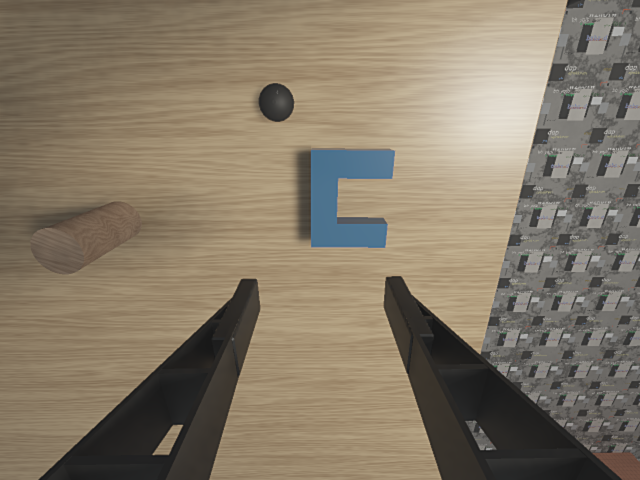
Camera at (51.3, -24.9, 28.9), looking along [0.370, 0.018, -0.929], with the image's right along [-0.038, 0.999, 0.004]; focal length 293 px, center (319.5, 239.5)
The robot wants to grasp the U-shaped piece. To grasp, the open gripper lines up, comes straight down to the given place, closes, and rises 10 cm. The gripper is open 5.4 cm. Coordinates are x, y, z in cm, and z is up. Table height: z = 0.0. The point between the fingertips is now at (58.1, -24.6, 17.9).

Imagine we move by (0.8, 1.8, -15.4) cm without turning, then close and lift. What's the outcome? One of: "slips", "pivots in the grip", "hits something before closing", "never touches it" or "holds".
never touches it

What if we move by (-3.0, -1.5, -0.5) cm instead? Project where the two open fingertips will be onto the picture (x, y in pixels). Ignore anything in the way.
(222, 223) and (354, 221)

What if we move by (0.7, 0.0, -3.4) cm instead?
(271, 271) and (370, 270)

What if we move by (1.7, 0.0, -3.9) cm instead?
(273, 282) and (366, 281)

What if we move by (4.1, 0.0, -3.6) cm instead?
(273, 320) and (363, 319)
